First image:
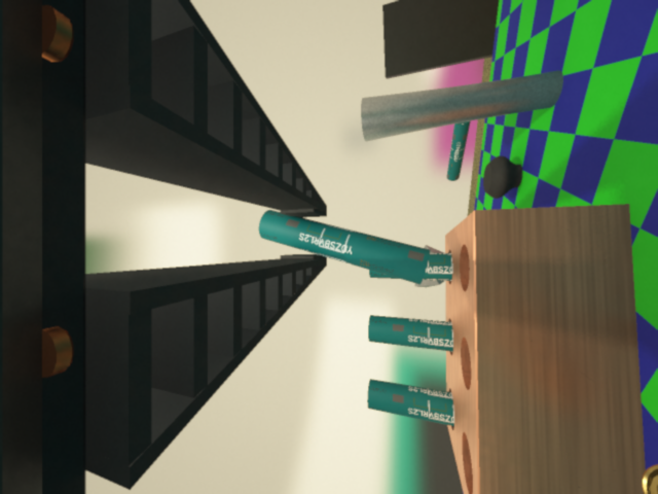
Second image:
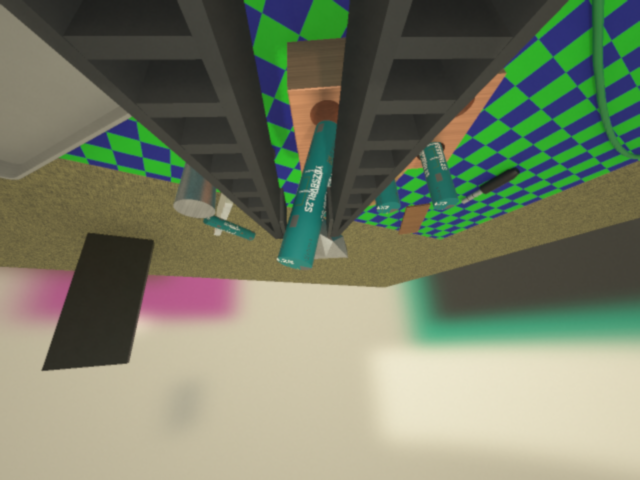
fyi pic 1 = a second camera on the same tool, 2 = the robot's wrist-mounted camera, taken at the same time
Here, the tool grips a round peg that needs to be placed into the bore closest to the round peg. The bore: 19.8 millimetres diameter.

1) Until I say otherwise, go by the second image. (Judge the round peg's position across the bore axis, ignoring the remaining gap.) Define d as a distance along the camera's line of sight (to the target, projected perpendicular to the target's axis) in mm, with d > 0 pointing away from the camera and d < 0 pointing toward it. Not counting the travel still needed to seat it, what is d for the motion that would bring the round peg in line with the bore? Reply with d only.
2
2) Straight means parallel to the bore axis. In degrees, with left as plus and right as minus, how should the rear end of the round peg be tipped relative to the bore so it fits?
-15°
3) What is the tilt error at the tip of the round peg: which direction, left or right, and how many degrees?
Right, 15°
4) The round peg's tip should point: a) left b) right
a
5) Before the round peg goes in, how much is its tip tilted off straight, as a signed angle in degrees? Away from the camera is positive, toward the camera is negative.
+3°
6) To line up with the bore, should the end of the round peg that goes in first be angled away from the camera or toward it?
toward
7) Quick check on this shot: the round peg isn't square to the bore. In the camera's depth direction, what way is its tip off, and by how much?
Away from the camera, 3°
